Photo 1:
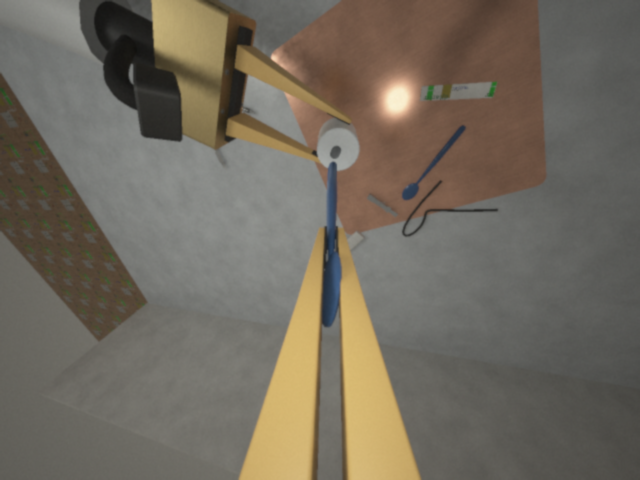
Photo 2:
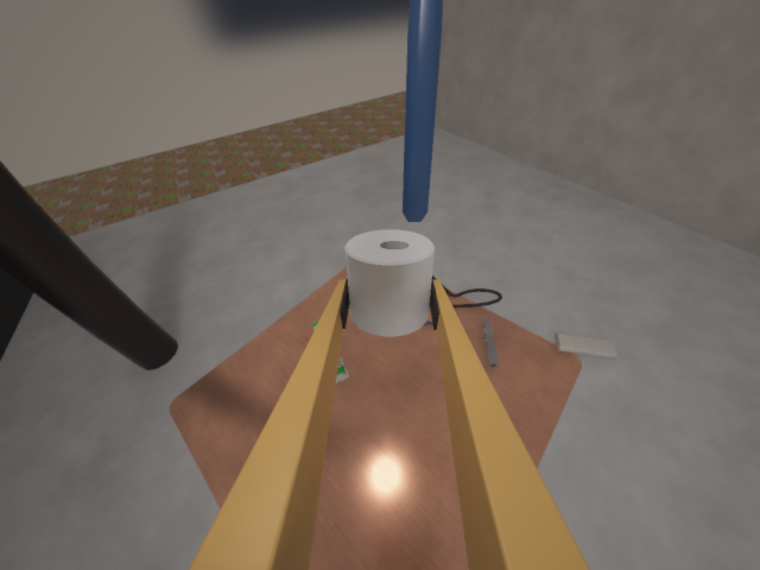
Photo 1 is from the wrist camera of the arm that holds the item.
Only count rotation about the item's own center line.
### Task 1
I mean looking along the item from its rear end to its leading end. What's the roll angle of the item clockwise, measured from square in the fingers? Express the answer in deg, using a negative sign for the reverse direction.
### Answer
19
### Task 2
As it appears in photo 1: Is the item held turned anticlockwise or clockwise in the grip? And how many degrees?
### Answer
clockwise, 19°
